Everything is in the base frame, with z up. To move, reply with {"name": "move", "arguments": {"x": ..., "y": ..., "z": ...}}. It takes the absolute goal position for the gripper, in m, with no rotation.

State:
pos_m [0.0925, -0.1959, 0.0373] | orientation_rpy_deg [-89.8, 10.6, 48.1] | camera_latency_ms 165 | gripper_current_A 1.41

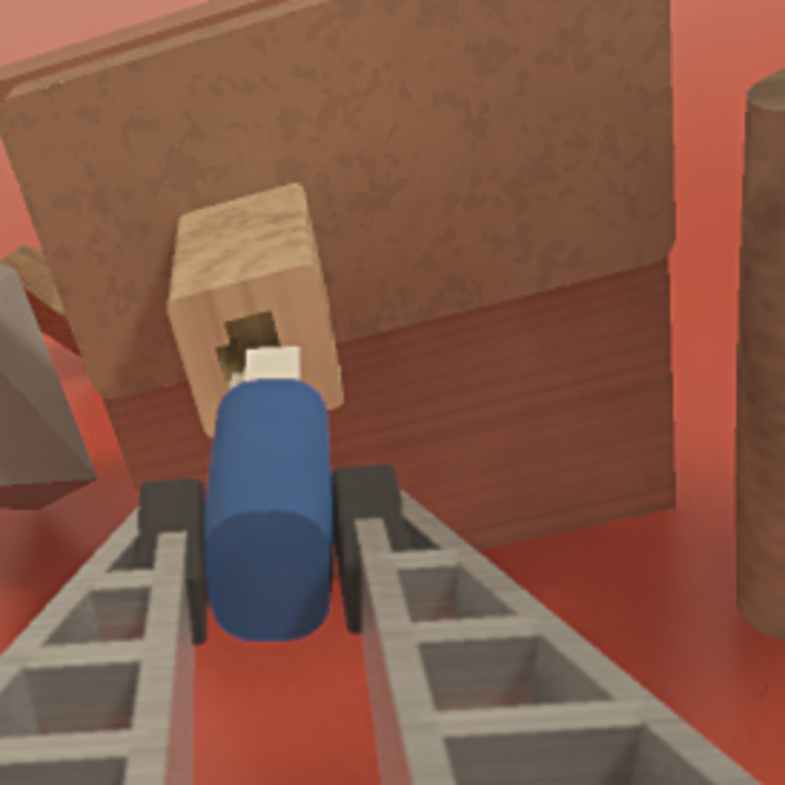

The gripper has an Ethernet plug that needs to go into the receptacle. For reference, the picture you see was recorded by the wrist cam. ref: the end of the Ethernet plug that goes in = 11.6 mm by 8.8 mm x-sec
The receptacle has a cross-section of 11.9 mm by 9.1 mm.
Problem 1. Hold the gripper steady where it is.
{"name": "move", "arguments": {"x": 0.0925, "y": -0.1959, "z": 0.0373}}
